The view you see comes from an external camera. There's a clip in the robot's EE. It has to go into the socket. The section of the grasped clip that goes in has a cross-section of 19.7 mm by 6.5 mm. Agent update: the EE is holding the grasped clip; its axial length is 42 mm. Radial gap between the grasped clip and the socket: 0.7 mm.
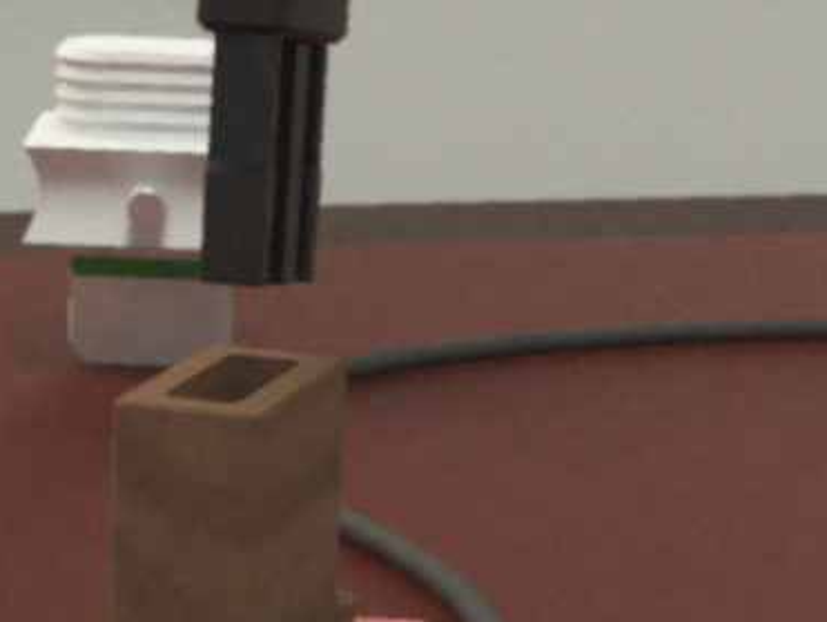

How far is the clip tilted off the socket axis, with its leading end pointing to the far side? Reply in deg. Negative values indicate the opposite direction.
-8
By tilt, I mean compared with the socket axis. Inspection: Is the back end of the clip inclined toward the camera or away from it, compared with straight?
The back end is inclined 8° away from the camera.
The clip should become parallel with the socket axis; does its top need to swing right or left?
Left
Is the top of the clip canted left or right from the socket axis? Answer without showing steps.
Right
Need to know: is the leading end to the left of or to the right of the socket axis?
Right
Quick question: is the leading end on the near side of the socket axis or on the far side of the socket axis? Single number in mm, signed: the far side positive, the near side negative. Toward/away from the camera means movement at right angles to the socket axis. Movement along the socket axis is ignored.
+11.1
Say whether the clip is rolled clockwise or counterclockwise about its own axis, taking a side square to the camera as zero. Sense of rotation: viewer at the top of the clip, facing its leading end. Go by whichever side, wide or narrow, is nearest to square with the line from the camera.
Clockwise
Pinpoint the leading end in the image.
[257, 282]
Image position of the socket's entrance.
[233, 378]
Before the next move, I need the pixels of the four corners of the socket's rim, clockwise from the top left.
[159, 395], [231, 353], [304, 361], [236, 404]
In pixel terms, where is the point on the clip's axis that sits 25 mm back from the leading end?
[273, 32]
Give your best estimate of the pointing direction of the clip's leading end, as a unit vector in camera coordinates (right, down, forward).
[-0.07, 0.98, 0.17]
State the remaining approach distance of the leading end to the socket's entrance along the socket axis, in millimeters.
7.4 mm
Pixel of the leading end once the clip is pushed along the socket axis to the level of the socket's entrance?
[255, 354]
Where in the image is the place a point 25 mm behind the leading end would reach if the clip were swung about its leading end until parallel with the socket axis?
[265, 33]
